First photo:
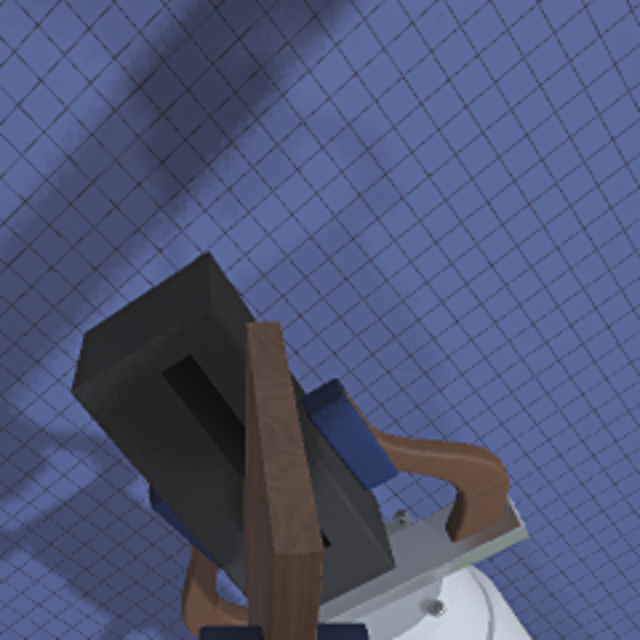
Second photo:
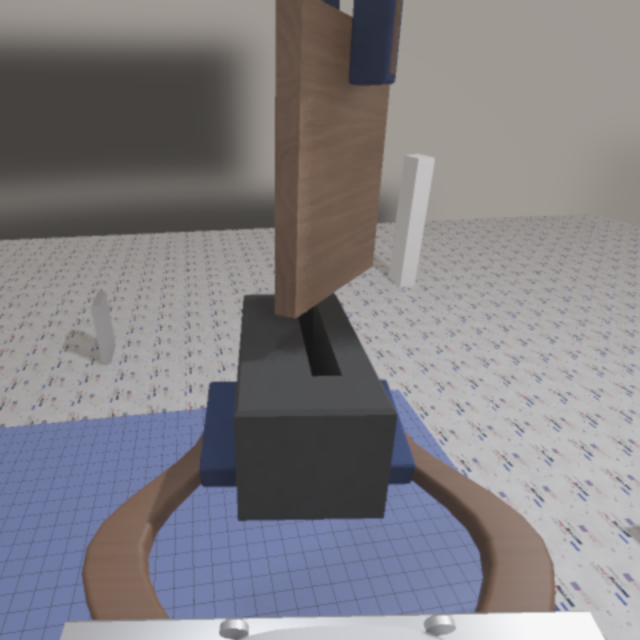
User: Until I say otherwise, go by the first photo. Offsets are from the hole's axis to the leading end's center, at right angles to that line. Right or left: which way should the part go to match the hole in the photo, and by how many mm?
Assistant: Left, 1.9 mm
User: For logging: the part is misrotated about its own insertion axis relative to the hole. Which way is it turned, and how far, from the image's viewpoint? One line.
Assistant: clockwise 33 degrees
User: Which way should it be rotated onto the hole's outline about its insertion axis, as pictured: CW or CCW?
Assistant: CCW
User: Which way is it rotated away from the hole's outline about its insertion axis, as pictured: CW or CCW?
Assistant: CW
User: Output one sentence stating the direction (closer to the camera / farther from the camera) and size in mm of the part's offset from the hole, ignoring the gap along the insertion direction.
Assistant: The part is 9.7 mm closer to the camera.
